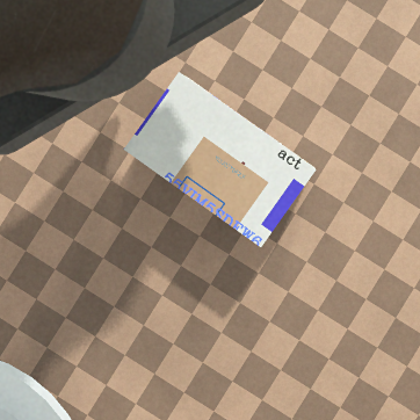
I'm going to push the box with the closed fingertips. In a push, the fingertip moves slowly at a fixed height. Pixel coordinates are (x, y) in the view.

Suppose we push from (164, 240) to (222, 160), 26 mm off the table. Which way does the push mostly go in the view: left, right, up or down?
up

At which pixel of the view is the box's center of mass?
(223, 158)

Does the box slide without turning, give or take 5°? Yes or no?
Yes
